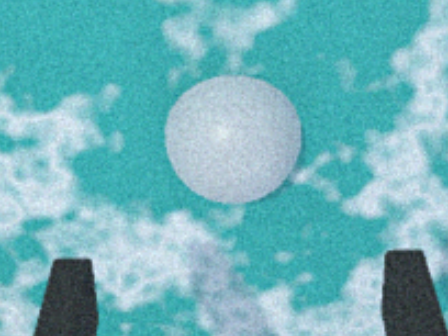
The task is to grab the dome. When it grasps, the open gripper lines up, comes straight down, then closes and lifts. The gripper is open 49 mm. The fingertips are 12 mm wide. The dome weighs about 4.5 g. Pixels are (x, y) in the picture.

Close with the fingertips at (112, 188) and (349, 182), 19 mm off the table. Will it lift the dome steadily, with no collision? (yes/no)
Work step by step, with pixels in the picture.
Way in: clear.
Between the pads: nothing. They close 4 mm short of it.
Answer: no
